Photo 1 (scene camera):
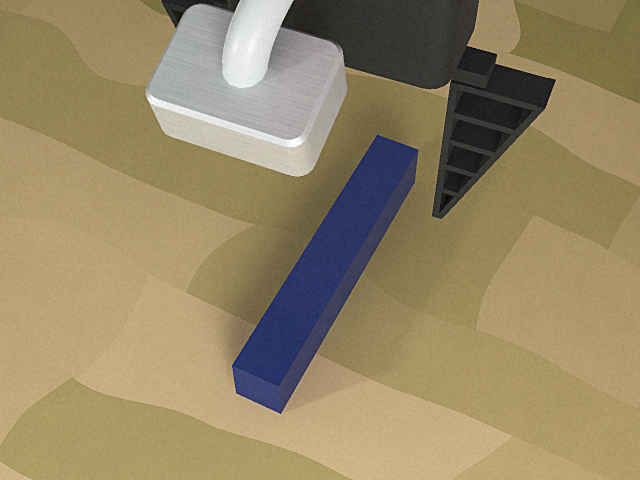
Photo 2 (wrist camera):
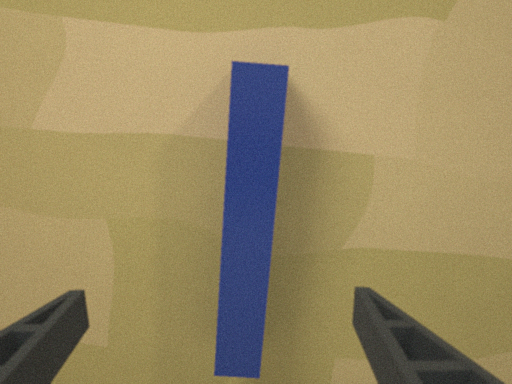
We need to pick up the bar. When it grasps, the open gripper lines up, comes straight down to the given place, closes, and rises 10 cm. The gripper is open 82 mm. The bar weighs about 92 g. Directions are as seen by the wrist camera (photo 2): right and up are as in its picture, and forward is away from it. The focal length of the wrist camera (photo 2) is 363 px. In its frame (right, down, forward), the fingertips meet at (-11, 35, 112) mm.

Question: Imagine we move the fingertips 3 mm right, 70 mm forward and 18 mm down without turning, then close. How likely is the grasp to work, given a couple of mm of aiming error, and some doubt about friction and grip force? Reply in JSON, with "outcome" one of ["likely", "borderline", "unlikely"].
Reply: {"outcome": "borderline"}
